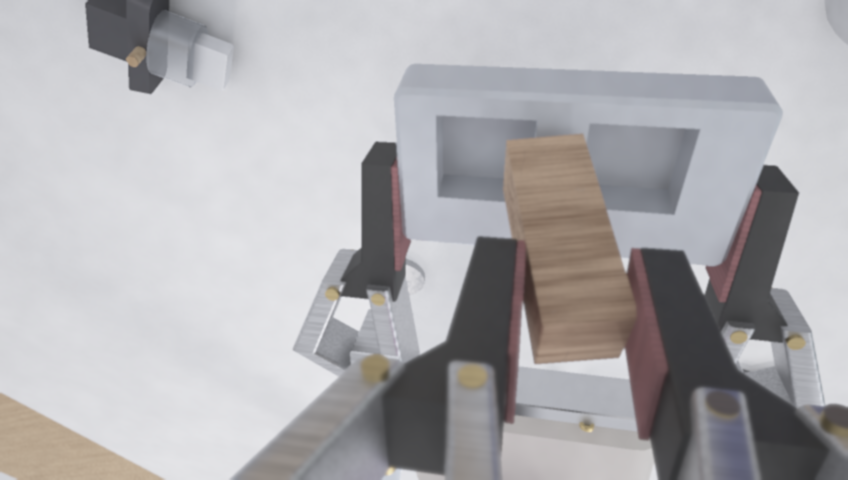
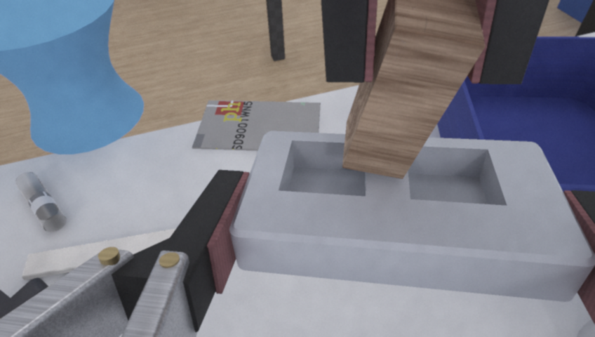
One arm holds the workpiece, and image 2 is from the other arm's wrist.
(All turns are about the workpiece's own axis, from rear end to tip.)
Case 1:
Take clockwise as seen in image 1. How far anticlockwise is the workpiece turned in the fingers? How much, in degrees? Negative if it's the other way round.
-2

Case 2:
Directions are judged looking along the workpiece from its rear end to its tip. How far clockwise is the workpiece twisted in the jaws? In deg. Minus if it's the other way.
2
